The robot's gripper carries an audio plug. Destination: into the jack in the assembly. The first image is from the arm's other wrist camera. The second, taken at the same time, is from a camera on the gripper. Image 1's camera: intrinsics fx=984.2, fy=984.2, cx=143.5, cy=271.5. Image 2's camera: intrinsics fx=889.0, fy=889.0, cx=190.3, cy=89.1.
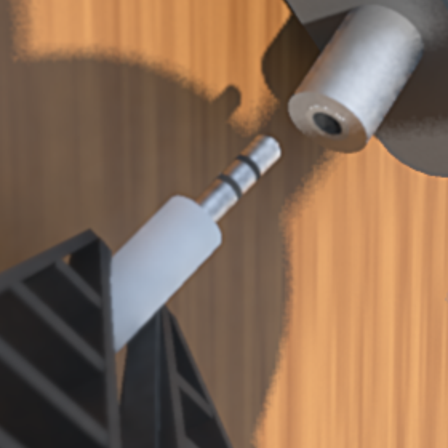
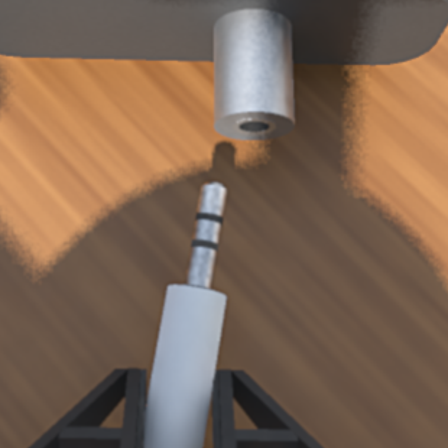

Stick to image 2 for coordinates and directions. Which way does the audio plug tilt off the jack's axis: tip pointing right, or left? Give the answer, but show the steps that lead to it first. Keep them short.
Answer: Tip at (215, 185)
30 mm back along its center line: (174, 426)
If it were straight, that would be at (214, 429)
The difference has a component of 41.1 px left
At about 8.45 px/mm, that's 41.1 / 8.45 = 4.9 mm
Its rear end leans asin(4.9 / 30) = 9° that way, so its tip points right
Answer: right
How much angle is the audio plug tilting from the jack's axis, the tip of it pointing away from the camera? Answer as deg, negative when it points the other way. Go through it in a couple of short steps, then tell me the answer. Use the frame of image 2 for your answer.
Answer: If it were straight, the audio plug would be seen about 72° from end-on
It's seen about 75° from end-on
Its rear end leans 75 - 72 = 3° farther from the camera, so its tip points closer to the camera
Answer: -3
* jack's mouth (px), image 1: (327, 123)
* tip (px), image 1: (270, 144)
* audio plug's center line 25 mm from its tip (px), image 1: (130, 287)
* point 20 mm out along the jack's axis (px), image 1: (245, 249)
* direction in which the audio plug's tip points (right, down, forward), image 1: [0.65, -0.67, 0.36]
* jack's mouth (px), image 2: (254, 126)
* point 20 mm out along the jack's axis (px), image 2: (256, 274)
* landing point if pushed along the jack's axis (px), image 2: (215, 126)
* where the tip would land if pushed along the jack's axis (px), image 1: (304, 93)
